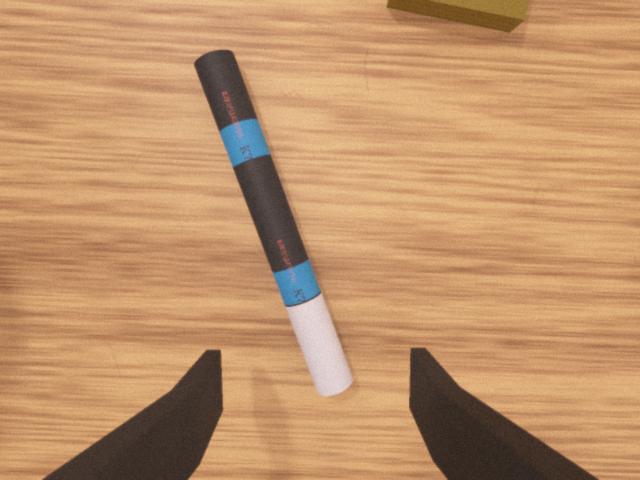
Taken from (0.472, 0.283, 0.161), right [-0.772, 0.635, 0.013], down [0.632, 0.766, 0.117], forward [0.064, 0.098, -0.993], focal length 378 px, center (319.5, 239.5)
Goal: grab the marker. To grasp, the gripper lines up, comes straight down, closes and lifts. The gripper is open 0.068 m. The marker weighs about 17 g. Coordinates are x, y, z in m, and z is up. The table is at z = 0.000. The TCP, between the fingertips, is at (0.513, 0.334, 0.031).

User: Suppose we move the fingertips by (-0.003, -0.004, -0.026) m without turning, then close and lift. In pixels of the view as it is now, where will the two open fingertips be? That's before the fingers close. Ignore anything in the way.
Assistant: (235, 341) and (394, 339)

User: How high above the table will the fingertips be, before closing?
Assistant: 0.005 m

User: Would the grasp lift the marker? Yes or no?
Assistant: Yes
